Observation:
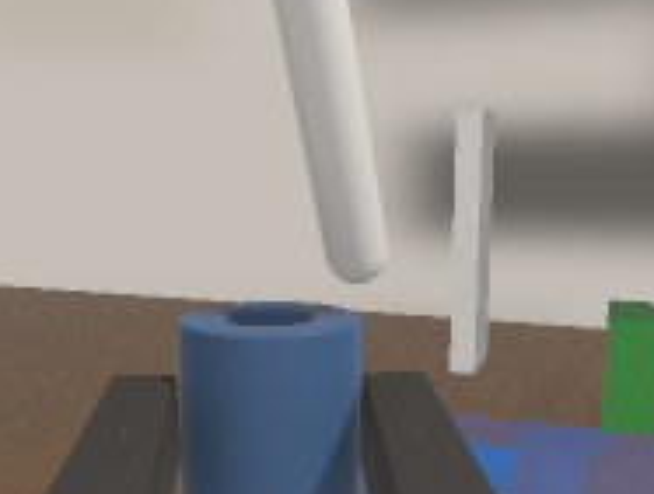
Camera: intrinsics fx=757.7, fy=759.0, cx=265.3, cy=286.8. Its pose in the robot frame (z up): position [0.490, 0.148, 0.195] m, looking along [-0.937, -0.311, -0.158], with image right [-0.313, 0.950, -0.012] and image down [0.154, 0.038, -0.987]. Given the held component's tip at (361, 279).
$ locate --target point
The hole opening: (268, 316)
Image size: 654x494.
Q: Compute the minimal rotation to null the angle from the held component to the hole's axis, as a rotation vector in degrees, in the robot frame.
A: [-6, -21, 0]

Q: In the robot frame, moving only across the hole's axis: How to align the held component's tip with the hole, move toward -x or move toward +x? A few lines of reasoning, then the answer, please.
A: Move to the right ≈ -13.0 mm, along [-0.25, 0.97, 0.00]
Move away from the viewer ≈ -3.6 mm, along [-0.97, -0.25, -0.01]
x: -13.0 × -0.25 + -3.6 × -0.97 = 6.7 mm
Answer: +x

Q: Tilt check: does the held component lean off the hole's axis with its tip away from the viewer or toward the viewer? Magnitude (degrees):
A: away, 19 deg

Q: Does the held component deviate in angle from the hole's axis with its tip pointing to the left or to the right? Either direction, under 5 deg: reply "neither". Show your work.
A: Tip at (361, 279)
30 mm back along its center line: (322, 68)
If it were straight, that would be at (363, 60)
The difference has a component of 43.3 px to the left
At about 7.74 px/mm, that's 43.3 / 7.74 = 5.6 mm
Its tail end leans asin(5.6 / 30) = 11° that way, so its tip points to the right
Answer: right
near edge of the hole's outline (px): (265, 324)
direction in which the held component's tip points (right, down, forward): [0.22, 0.87, 0.45]
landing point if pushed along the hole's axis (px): (361, 311)
